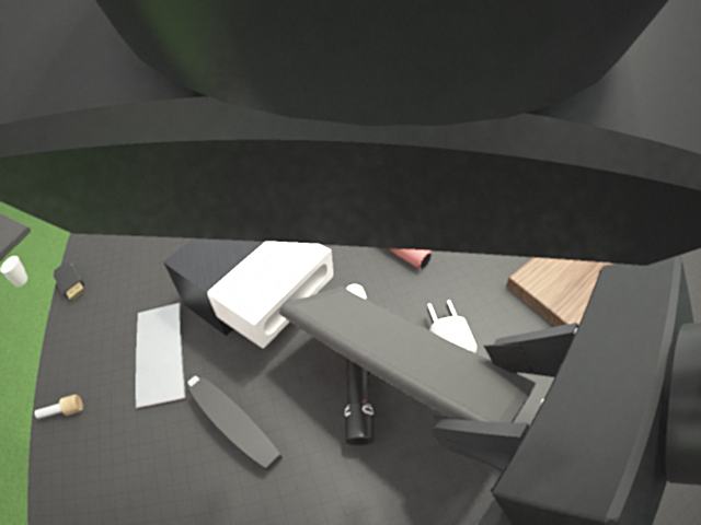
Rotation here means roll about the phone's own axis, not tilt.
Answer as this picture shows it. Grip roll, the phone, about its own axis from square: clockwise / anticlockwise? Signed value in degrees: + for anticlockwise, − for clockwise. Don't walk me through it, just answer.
-28

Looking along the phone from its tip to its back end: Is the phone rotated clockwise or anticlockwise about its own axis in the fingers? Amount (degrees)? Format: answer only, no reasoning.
28° anticlockwise
